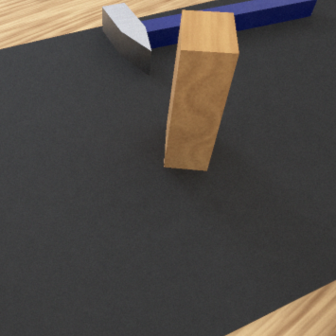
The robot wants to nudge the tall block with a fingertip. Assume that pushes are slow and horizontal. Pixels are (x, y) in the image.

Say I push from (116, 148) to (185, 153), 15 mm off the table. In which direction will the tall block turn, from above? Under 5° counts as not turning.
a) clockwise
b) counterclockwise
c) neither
b

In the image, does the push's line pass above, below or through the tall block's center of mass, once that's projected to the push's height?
Below it

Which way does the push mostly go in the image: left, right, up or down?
right
